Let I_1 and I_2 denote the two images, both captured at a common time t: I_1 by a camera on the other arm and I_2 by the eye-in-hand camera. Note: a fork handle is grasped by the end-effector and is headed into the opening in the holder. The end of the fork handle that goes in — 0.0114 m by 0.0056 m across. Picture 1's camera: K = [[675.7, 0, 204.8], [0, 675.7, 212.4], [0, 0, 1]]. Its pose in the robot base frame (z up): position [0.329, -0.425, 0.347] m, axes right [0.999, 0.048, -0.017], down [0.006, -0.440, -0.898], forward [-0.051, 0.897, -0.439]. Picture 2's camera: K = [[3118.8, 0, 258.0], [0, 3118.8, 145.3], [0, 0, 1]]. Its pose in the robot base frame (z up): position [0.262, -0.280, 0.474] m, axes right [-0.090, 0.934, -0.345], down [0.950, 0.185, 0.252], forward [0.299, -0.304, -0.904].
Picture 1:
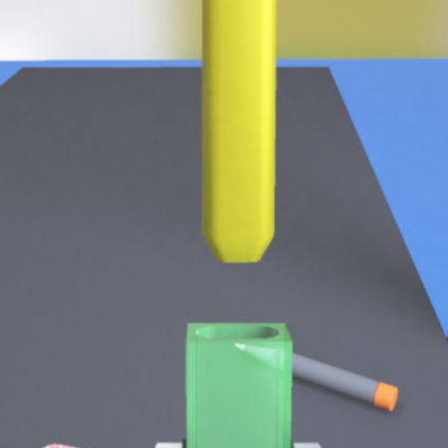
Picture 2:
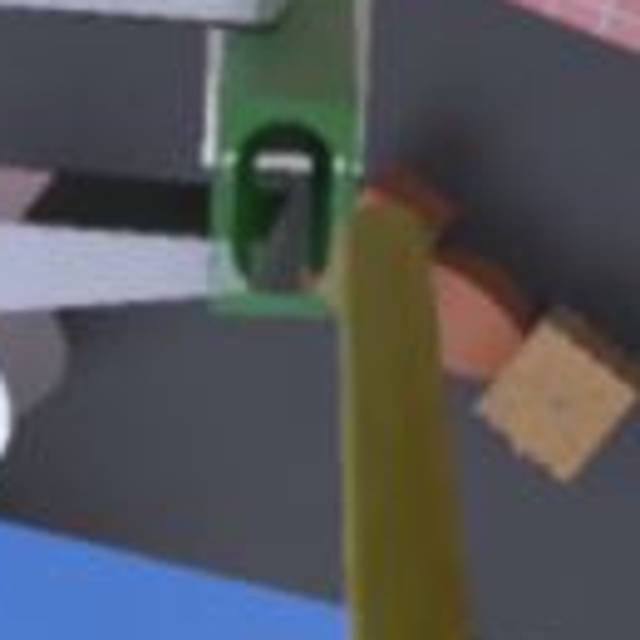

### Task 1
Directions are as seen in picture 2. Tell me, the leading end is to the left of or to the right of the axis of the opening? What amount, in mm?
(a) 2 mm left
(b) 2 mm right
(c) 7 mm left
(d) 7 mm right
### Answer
d

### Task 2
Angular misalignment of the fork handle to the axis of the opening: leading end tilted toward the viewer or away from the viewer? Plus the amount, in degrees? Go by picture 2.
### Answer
0°

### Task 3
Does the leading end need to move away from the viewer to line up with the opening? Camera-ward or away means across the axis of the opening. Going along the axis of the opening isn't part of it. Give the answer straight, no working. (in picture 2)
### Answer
No
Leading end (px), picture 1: (237, 260)
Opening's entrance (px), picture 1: (237, 332)
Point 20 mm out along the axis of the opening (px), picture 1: (238, 200)
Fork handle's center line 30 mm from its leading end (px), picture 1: (238, 68)
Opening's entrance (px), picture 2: (282, 208)
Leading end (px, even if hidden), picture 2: (383, 266)
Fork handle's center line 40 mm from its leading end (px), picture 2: (400, 523)
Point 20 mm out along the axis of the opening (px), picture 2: (279, 312)
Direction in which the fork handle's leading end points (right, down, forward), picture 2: [0.02, -0.30, 0.95]
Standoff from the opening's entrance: 10 mm
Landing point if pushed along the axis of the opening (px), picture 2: (380, 217)
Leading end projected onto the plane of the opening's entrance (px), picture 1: (237, 319)
